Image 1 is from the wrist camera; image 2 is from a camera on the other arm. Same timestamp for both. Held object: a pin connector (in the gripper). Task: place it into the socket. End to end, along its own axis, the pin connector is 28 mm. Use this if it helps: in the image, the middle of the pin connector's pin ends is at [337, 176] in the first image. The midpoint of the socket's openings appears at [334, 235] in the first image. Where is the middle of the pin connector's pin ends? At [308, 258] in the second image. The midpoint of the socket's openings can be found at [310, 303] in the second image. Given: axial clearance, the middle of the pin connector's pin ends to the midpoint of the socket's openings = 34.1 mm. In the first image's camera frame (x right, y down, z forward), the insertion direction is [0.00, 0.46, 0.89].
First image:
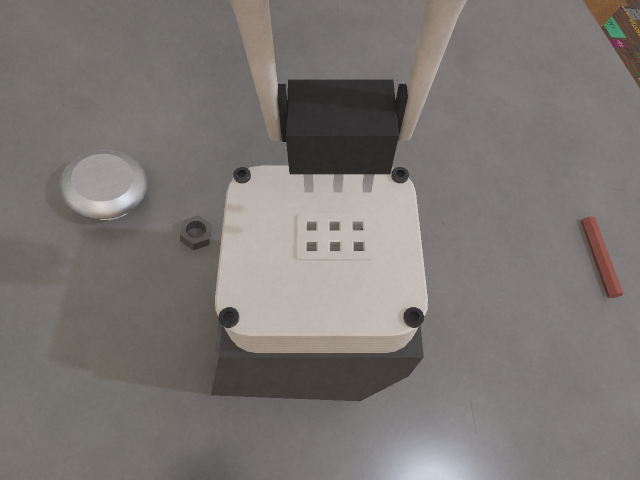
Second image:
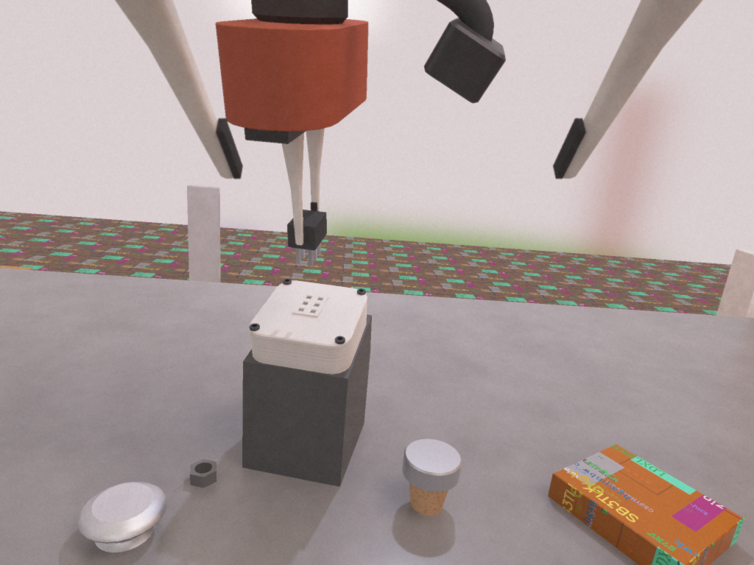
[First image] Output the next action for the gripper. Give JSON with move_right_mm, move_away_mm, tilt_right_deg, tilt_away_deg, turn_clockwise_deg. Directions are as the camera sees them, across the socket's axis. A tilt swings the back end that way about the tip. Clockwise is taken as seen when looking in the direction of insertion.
{"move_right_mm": 0.2, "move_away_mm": -0.4, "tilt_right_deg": 0, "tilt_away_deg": 0, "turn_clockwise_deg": 0}
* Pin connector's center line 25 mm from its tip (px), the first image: [341, 114]
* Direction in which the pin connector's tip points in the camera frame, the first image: [0.00, 0.46, 0.89]
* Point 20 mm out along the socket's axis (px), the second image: [310, 277]
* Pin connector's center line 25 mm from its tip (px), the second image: [307, 222]
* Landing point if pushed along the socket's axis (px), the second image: [310, 303]
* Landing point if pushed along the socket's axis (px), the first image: [334, 234]
